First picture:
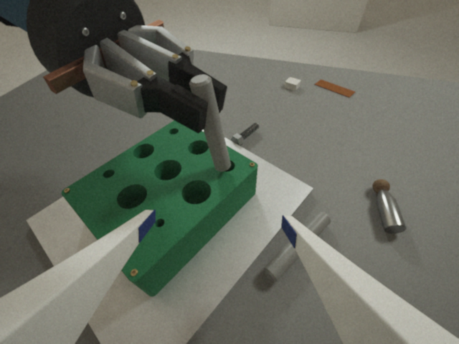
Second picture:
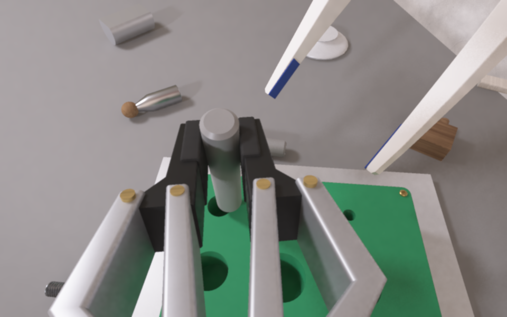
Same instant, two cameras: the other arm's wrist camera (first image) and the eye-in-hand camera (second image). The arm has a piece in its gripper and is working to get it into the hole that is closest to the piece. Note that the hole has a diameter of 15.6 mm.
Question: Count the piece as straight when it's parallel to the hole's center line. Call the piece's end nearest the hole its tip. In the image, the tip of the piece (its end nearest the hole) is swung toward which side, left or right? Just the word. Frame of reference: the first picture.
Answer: right
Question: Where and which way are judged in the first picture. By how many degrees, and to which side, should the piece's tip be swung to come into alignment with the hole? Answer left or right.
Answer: 7.1 degrees, left
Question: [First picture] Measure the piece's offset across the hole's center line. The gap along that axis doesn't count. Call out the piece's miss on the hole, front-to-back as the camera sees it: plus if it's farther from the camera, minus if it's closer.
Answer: -5 mm
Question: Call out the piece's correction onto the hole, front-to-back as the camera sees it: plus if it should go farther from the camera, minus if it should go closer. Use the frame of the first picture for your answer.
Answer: +5 mm
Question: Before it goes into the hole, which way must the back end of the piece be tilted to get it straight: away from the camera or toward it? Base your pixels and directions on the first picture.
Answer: The back end must be tilted 3.9° toward the camera.
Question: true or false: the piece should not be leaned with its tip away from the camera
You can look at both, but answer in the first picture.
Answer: false
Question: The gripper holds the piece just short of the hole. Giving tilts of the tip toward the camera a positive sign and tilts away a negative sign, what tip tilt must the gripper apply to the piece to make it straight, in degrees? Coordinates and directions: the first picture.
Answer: -3.9°
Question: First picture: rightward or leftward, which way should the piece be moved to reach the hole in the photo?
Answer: rightward
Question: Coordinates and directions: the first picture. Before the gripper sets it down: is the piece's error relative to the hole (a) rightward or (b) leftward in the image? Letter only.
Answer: b
